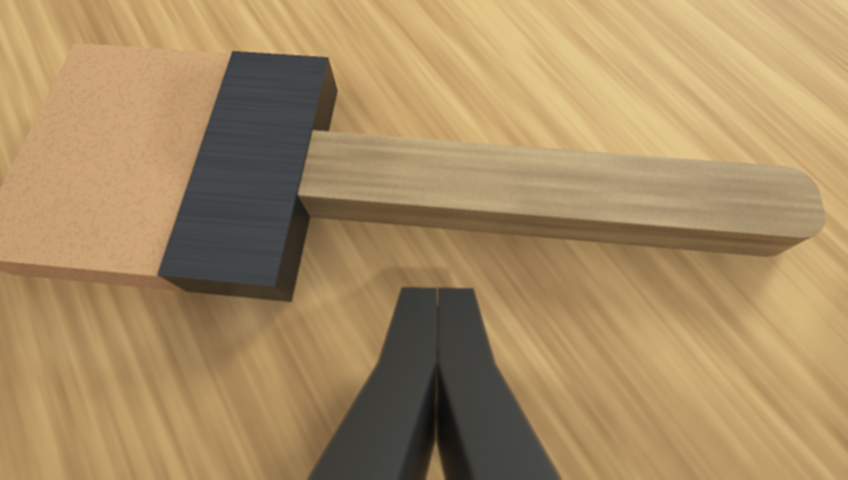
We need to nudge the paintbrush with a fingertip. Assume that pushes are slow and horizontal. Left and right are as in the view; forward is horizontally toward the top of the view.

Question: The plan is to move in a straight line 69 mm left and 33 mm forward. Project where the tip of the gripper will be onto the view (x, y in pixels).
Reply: (153, 192)

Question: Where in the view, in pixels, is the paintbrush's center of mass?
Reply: (304, 173)

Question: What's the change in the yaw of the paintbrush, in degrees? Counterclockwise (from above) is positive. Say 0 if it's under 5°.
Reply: -17

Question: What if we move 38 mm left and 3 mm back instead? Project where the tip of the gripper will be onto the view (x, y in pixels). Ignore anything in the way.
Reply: (263, 337)

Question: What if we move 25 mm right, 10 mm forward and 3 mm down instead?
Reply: (547, 283)
